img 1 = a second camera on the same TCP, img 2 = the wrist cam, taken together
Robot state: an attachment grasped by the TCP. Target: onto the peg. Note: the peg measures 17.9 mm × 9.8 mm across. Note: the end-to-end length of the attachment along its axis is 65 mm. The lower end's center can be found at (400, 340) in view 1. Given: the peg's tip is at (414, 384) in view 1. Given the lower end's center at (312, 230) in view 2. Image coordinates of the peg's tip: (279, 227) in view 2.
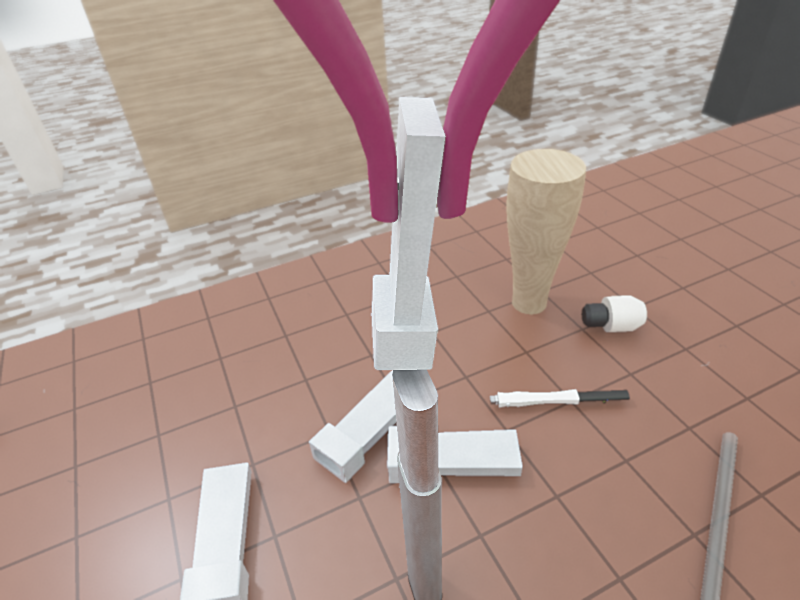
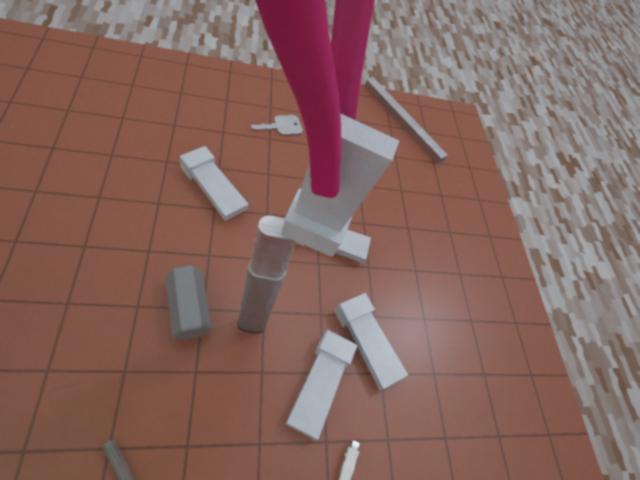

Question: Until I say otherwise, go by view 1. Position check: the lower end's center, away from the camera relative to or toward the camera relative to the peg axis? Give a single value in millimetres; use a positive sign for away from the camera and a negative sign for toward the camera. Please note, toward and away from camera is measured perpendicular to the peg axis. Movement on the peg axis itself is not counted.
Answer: 13
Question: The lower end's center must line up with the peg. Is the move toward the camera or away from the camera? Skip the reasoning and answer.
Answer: toward
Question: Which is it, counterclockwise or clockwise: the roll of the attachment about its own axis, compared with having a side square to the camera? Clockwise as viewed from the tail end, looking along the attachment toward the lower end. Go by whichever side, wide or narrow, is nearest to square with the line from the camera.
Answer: counterclockwise
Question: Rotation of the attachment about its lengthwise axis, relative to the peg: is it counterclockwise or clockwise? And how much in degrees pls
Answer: 13° clockwise
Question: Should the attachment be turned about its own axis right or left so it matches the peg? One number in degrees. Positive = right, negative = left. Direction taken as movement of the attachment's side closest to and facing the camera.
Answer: 13
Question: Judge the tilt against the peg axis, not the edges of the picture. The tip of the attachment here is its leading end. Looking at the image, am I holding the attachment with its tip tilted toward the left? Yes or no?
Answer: Yes
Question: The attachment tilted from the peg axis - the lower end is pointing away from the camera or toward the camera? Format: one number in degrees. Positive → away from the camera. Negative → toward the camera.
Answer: -2
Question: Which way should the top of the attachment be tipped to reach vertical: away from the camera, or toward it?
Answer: toward
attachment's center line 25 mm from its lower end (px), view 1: (406, 268)
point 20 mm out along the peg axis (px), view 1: (411, 331)
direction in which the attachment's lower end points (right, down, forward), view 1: [-0.07, 0.78, 0.63]
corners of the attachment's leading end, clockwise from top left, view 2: (293, 204), (344, 226), (332, 257), (279, 234)
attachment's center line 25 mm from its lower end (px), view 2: (326, 202)
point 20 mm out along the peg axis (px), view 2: (287, 200)
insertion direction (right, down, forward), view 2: [-0.24, 0.49, 0.84]
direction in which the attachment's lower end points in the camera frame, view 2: [-0.22, 0.39, 0.90]
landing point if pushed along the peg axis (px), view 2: (310, 235)
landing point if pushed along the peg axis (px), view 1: (401, 349)
